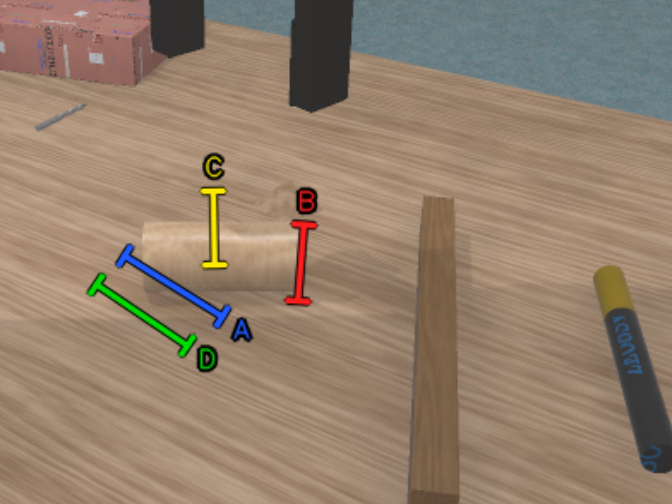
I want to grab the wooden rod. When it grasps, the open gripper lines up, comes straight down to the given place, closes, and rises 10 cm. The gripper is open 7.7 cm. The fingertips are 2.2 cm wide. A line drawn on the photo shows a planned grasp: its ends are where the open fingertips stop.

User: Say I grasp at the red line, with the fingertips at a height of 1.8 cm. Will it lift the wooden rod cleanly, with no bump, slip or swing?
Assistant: Yes.
